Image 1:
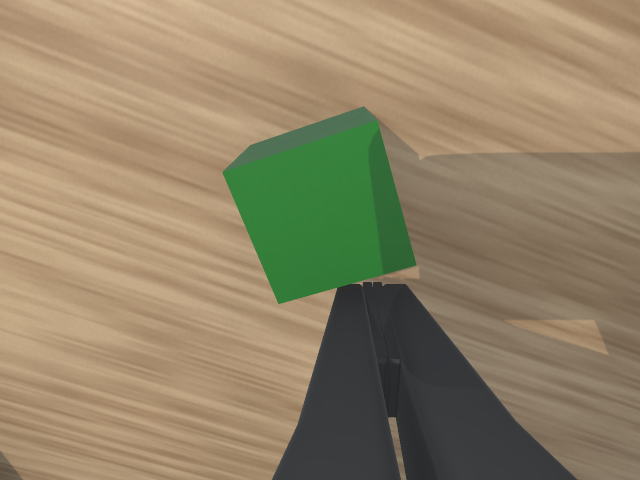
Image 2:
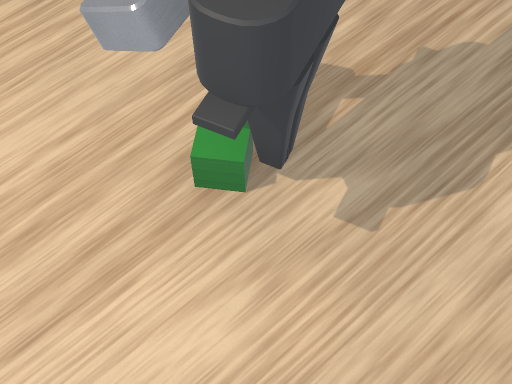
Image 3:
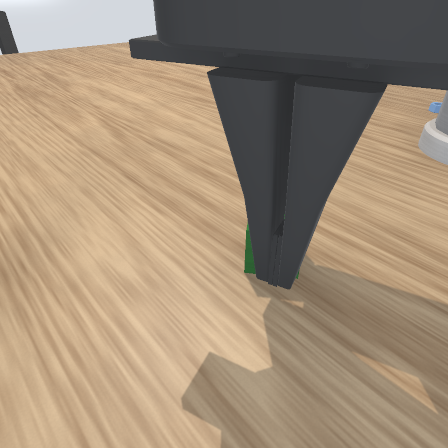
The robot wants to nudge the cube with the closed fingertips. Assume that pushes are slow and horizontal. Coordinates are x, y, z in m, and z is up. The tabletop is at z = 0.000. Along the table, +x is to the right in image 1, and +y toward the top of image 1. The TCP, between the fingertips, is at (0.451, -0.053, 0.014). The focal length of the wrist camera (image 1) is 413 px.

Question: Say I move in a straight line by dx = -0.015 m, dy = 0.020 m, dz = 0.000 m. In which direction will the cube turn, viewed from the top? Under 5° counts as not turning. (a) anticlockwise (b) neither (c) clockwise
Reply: c

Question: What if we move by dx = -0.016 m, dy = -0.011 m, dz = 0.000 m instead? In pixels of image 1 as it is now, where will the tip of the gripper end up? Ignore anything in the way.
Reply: (303, 345)

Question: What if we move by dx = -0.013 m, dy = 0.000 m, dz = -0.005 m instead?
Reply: (318, 295)
